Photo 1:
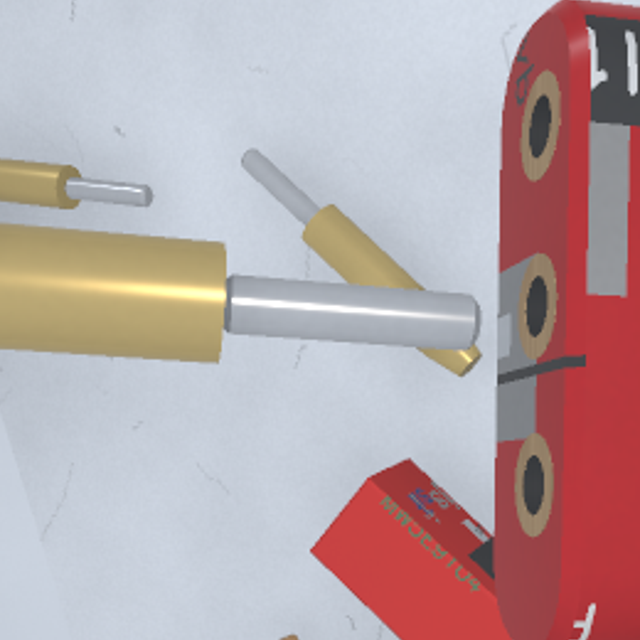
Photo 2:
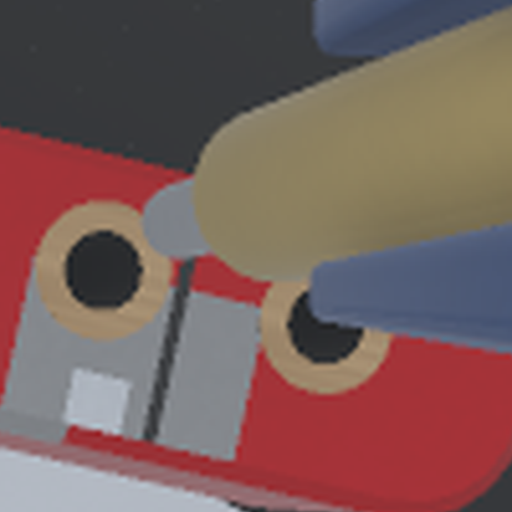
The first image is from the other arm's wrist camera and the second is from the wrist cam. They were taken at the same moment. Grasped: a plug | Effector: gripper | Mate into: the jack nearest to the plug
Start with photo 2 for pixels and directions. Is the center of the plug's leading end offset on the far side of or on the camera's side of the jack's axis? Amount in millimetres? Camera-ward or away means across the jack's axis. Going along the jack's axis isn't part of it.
far side, 2.9 mm
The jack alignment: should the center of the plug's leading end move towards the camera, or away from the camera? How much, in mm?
towards, 2.9 mm
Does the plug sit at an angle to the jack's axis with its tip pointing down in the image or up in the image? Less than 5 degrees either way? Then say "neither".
neither
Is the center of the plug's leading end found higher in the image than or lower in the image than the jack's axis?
higher
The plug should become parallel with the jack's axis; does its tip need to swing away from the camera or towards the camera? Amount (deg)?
towards, 2 degrees
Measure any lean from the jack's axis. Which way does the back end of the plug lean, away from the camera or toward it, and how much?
Toward the camera, 2 degrees.
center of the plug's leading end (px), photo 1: (475, 323)
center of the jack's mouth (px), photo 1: (536, 306)
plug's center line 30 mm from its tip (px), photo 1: (38, 289)
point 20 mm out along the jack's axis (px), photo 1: (270, 292)
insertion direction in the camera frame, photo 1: [0.98, 0.01, 0.22]
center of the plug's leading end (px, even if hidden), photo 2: (175, 222)
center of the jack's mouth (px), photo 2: (103, 270)
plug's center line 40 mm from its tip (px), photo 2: (463, 144)
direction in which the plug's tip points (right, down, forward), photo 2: [-0.08, -0.03, 1.00]
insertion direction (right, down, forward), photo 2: [-0.12, -0.01, 0.99]
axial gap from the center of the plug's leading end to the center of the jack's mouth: 5.7 mm
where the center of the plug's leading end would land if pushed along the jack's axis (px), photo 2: (144, 232)
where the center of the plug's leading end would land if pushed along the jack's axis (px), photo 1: (549, 326)
